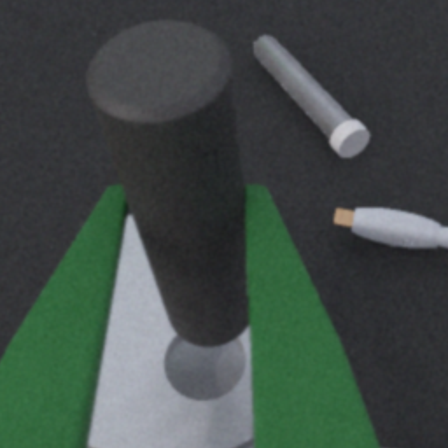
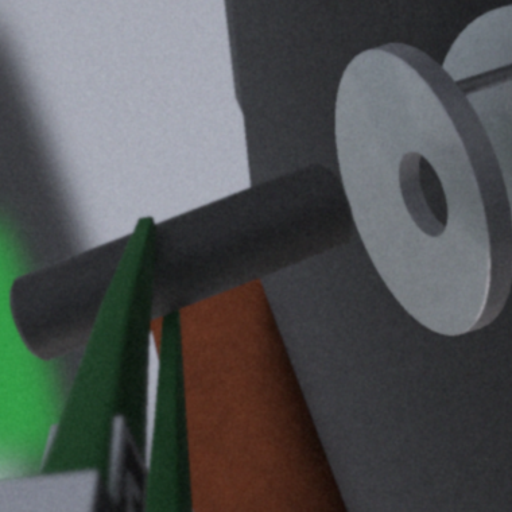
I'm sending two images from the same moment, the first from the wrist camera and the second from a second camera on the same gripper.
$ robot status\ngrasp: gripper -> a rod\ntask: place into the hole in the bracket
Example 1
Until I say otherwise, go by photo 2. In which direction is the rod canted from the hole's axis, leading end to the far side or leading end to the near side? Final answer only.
Far side
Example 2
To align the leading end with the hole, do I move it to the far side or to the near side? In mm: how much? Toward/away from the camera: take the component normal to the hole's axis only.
Near side, 2 mm
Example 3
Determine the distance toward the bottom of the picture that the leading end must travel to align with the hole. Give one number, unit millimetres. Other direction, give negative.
7
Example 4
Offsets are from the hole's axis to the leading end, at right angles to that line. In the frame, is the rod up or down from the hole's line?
It's up from the line in the frame.
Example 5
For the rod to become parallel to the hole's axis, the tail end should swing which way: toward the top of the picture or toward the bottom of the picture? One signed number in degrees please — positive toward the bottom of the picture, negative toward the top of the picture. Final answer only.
-4
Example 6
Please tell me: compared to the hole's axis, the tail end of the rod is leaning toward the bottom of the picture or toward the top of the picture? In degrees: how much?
Down, 4°
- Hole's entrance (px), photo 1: (204, 360)
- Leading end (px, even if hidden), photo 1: (211, 307)
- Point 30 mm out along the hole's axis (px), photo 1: (197, 318)
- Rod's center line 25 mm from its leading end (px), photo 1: (203, 270)
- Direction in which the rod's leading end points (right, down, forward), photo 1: [0.08, 0.62, 0.78]
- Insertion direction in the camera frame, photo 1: [0.06, 0.68, 0.73]
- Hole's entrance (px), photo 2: (421, 194)
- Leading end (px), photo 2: (334, 201)
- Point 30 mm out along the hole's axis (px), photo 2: (334, 221)
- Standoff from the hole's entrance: 27 mm
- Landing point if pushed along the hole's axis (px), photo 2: (413, 176)
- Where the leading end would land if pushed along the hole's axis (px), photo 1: (216, 346)
